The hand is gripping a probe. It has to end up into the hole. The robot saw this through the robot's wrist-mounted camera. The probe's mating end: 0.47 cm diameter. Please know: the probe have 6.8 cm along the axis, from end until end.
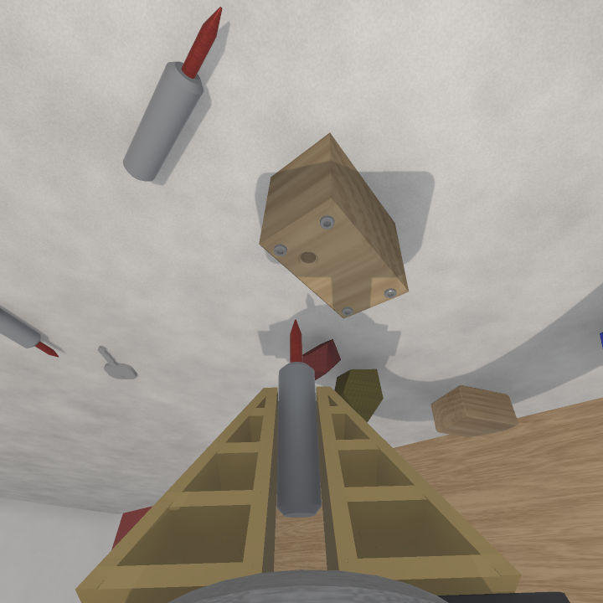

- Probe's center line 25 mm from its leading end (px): [296, 375]
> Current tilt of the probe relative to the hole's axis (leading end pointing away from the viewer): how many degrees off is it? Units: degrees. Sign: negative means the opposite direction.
-0.2
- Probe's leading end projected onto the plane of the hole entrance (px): [296, 305]
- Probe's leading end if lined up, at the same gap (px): [307, 274]
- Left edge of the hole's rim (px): [300, 259]
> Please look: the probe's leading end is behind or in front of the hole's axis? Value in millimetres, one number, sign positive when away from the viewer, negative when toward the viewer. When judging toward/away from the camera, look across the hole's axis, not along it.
26.8
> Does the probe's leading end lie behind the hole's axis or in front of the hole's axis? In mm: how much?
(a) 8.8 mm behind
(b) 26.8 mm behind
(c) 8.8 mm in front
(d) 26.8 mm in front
b
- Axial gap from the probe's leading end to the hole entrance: 7.5 mm
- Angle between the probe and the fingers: 28.0 degrees
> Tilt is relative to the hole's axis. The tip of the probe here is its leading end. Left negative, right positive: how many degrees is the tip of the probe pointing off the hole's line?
-3.9°
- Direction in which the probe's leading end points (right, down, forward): [-0.03, -0.78, 0.62]
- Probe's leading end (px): [295, 320]
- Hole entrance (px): [308, 259]
